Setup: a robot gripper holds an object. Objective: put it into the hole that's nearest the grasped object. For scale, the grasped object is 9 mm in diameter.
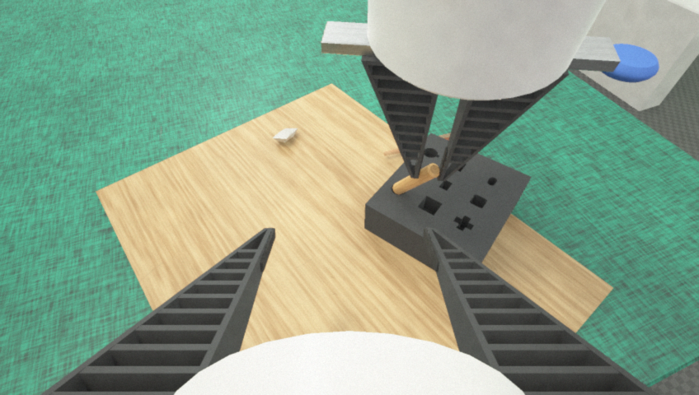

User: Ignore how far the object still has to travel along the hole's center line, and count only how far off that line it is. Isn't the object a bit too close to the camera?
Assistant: Yes

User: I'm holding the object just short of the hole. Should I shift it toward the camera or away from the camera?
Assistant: I should shift it away from the camera.

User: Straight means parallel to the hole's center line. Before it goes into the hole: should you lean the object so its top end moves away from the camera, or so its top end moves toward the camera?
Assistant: away

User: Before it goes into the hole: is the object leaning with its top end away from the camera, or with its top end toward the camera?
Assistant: toward

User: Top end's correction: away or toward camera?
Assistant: away

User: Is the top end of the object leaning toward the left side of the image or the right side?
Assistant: Right side

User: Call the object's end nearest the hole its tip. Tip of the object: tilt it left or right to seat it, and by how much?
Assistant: Right by 24.9°

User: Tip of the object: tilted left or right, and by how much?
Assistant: Left by 24.9°
